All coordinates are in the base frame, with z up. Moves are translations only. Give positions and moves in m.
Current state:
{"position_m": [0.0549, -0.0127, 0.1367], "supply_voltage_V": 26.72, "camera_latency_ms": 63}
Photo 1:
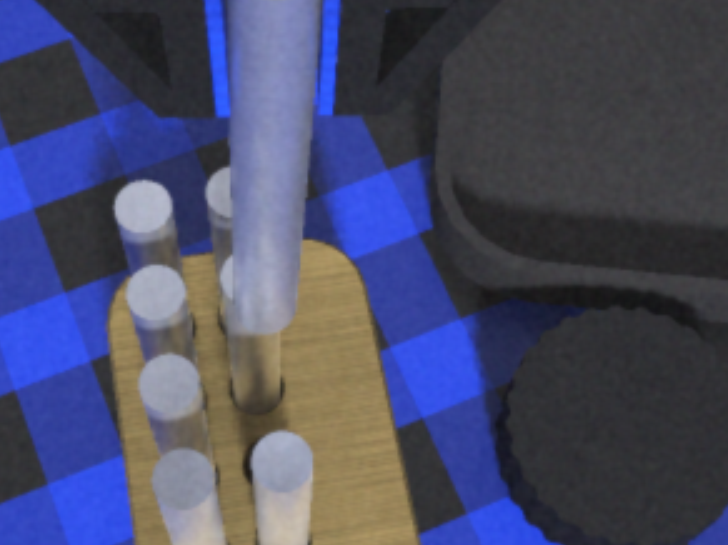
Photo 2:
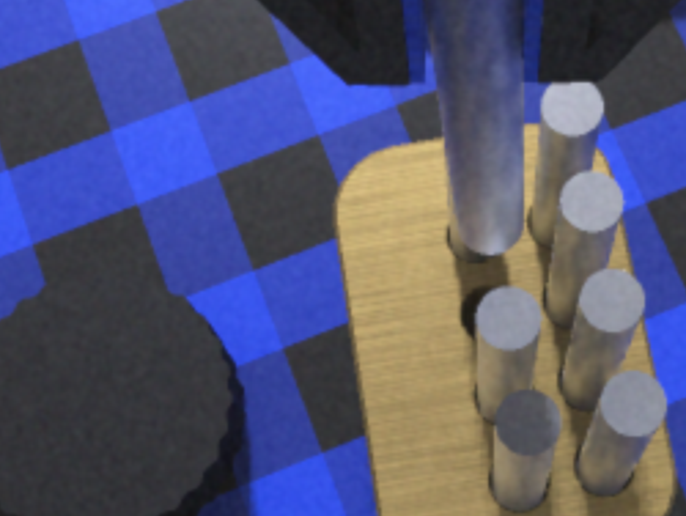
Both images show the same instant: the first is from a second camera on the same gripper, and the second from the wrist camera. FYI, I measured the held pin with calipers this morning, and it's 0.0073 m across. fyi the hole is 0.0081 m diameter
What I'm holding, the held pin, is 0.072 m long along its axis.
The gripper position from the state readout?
[0.0549, -0.0127, 0.1367]
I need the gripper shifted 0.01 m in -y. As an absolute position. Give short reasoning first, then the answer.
Now at [0.0549, -0.0127, 0.1367]
Move by [0.0000, -0.0100, 0.0000]
x: 0.0549 + 0.0000 = 0.0549
y: -0.0127 - 0.0100 = -0.0227
z: 0.1367 + 0.0000 = 0.1367
Answer: [0.0549, -0.0227, 0.1367]
